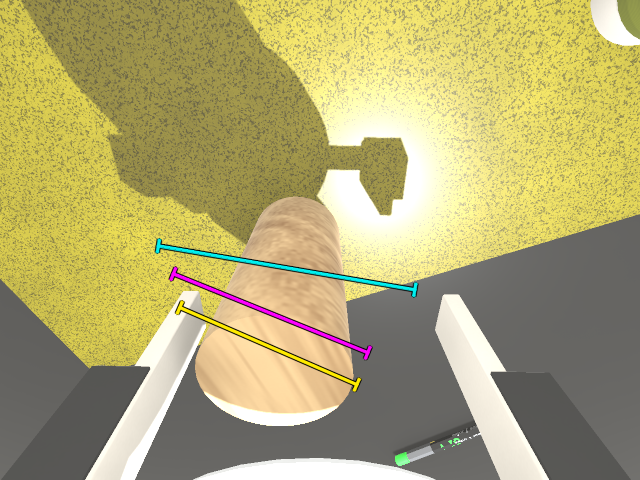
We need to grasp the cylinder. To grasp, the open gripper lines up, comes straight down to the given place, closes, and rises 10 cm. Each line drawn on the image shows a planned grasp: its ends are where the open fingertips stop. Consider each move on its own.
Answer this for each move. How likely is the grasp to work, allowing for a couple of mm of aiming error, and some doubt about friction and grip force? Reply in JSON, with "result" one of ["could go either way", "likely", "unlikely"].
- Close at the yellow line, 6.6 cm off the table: {"result": "unlikely"}
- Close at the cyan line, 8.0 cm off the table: {"result": "unlikely"}
